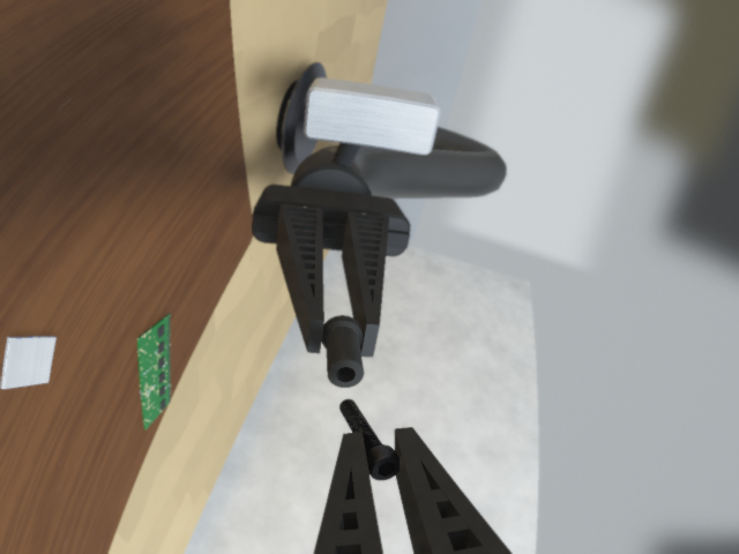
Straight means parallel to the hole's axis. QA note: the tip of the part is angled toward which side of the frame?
Left

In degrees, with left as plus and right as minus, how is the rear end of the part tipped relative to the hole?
-14°

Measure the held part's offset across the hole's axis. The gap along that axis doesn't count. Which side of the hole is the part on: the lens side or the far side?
the far side

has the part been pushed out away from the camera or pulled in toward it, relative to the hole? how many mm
pushed out away from the camera, 1.3 mm

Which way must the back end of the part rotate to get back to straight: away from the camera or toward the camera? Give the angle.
Away from the camera, 11°
